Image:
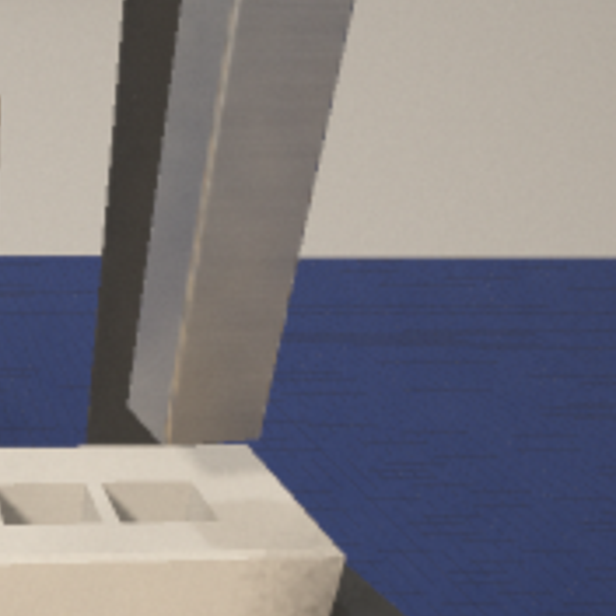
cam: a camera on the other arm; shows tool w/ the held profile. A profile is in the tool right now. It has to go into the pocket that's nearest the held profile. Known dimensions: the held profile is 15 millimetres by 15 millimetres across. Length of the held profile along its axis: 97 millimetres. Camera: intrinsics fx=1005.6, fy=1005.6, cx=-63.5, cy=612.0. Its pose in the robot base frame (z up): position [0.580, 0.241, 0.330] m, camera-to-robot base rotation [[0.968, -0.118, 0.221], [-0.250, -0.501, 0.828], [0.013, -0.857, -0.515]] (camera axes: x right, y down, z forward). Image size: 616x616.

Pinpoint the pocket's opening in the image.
(157, 501)
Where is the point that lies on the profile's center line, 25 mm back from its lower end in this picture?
(222, 245)
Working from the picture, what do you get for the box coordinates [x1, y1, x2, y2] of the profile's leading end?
[125, 397, 262, 446]
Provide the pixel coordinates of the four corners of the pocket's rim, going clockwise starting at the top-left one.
(100, 482), (191, 480), (220, 521), (120, 523)
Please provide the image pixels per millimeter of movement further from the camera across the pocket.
2.6
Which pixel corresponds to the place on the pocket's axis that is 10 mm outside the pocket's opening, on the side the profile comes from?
(165, 441)
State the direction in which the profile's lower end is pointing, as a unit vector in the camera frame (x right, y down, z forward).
[-0.02, 0.82, 0.58]
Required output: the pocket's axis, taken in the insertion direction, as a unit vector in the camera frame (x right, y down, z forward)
[-0.01, 0.86, 0.51]
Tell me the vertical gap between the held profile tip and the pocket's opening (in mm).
16
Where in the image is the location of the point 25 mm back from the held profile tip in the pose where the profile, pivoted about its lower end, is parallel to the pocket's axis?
(218, 242)
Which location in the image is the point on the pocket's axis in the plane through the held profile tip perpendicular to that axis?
(170, 407)
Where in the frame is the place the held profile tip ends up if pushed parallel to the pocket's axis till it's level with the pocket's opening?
(177, 516)
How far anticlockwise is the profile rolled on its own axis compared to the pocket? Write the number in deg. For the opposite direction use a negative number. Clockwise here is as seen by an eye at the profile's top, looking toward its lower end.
8
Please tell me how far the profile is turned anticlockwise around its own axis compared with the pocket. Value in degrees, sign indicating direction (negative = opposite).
8
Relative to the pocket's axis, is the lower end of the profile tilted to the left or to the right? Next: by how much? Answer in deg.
1° left
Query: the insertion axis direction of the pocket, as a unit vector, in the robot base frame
[0.00, 0.00, -1.00]
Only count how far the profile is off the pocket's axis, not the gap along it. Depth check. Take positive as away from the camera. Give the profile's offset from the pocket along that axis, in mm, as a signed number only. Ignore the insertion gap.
-5
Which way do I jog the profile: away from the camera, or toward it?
away
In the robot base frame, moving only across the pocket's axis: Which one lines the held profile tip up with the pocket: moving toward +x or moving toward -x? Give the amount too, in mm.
1 mm -x
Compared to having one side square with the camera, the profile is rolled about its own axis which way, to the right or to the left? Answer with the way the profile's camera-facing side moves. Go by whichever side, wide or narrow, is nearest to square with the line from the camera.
right
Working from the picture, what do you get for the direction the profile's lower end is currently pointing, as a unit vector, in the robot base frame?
[0.02, 0.07, -1.00]
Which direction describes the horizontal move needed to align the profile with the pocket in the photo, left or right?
Left
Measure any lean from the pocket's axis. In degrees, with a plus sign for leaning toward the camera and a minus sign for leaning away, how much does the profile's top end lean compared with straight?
+4°
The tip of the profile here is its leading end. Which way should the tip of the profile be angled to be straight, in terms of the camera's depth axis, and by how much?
Toward the camera, 4°
